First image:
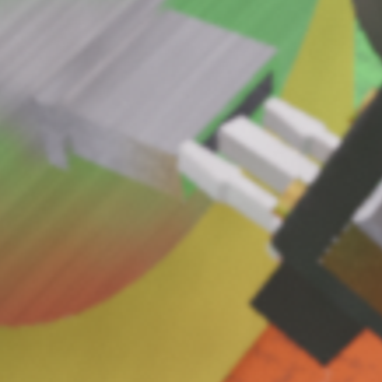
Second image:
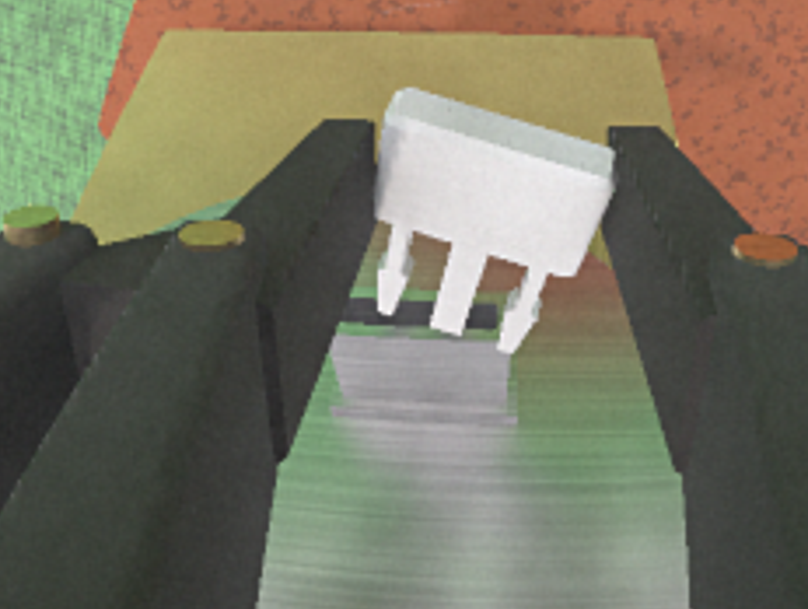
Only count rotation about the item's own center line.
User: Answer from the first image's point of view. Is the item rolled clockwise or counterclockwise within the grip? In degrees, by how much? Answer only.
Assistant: 12 deg clockwise
